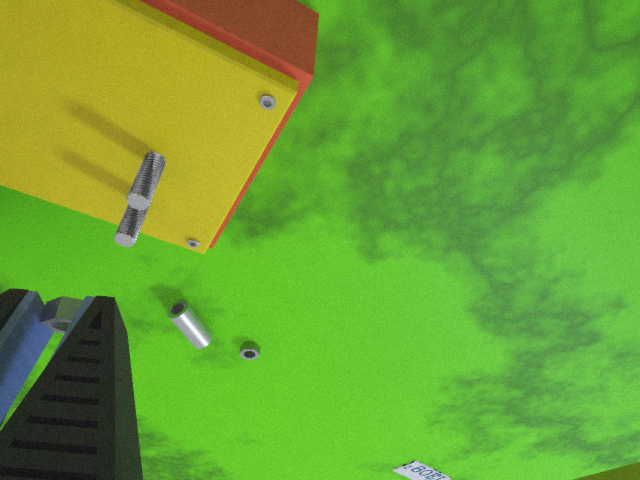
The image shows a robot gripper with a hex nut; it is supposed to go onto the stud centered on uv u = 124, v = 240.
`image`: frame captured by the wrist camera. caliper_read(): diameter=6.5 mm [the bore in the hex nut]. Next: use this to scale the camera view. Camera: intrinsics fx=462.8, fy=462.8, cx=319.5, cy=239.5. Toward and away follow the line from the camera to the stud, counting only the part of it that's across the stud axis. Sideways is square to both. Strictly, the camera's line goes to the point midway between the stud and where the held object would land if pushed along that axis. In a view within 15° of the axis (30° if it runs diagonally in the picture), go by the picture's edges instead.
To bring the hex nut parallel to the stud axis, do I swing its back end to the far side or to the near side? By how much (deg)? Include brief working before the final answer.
If it were straight, the hex nut would be seen about 62° from end-on
It's seen about 70° from end-on
Its back end leans 70 - 62 = 8° to the far side, so its leading end points to the near side
So: Near side, 8 degrees
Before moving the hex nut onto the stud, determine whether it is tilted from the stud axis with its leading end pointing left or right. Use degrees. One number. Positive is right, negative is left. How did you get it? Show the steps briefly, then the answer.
Leading end at [74, 305]
10 mm back along its center line: [61, 349]
If it were straight, that would be at [56, 346]
The difference has a component of 6.2 px right
At about 5.22 px/mm, that's 6.2 / 5.22 = 1.2 mm
Its back end leans asin(1.2 / 10) = 7° that way, so its leading end points left
So: -7
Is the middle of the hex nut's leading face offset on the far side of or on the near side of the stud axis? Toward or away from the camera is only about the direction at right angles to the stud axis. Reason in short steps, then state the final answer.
Leading end at [74, 305], stud at [124, 240]
Gap along the axis ≈ 29.5 mm
Pushed straight on, it lands at [117, 211]
Its miss has a component of 25.4 px to the near side
Scale that way ≈ 2.23 px/mm
Offset = 25.4 / 2.23 = 11.4 mm
So: Near side
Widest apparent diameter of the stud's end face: 22 px
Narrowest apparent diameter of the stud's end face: 12 px
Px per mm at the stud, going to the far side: 2.1
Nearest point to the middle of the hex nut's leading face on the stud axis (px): [86, 332]
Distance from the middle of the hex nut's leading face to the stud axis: 12.3 mm
